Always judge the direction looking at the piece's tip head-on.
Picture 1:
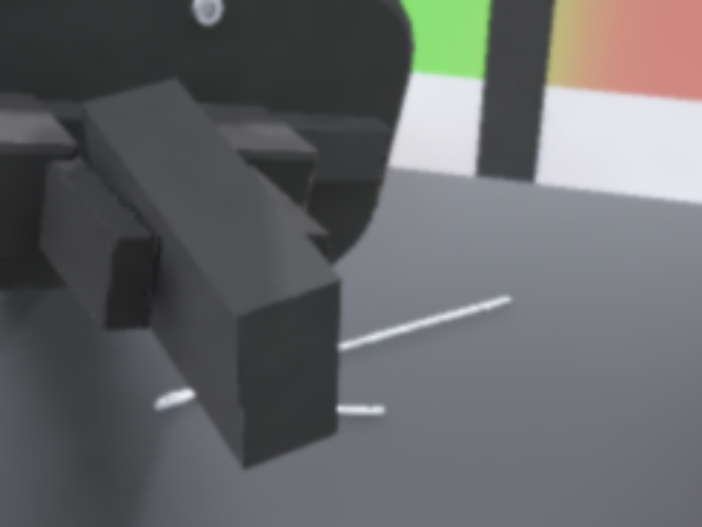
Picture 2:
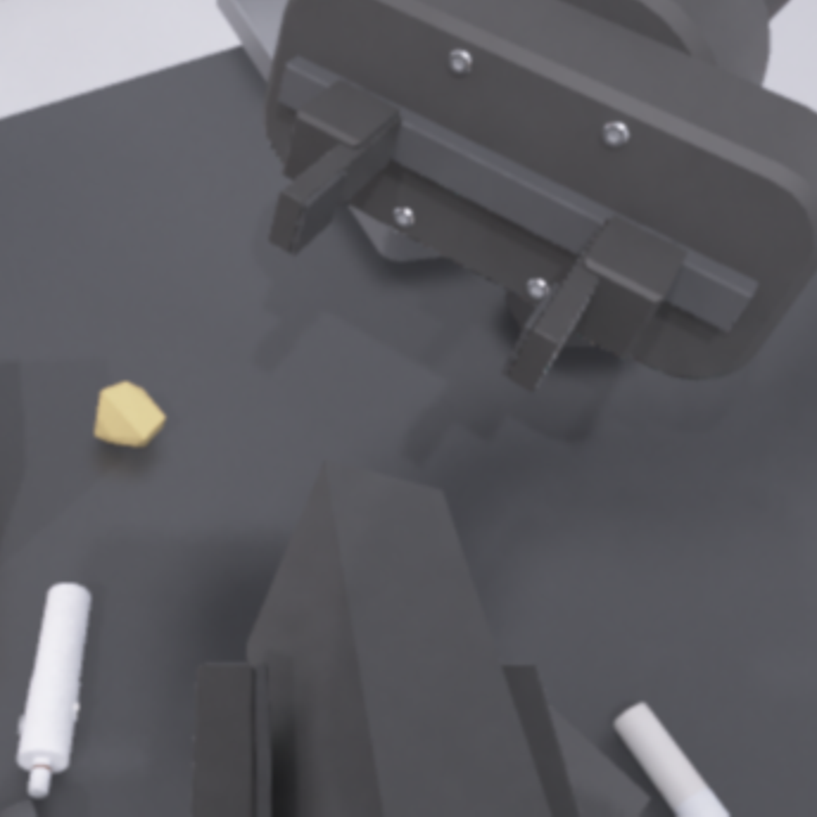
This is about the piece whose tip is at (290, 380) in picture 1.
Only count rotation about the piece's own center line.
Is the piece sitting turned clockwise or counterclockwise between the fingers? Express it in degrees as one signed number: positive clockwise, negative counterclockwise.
-18
